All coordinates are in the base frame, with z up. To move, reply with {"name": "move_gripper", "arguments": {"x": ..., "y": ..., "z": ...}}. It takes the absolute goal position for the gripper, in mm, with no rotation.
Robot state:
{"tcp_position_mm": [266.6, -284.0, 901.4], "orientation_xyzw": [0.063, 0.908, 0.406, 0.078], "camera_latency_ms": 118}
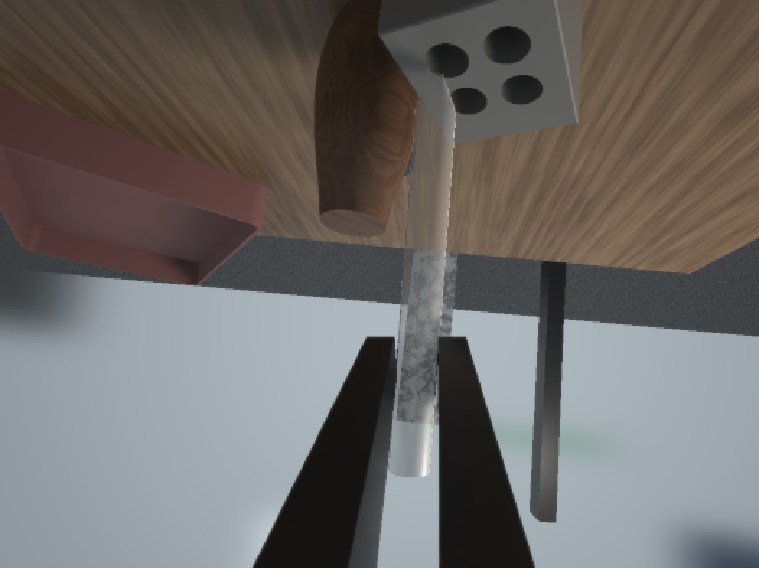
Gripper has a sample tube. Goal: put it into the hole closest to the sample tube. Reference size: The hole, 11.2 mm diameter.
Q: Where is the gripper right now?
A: [266.6, -284.0, 901.4]
